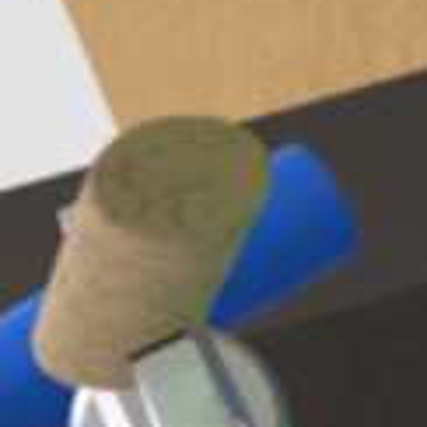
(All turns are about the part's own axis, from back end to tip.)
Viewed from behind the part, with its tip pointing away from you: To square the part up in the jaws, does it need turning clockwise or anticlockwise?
clockwise

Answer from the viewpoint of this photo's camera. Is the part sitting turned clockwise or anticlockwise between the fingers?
clockwise

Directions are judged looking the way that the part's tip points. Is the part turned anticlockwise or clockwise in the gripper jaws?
anticlockwise

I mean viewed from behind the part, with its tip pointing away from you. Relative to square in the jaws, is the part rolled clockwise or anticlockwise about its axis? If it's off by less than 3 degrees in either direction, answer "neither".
anticlockwise
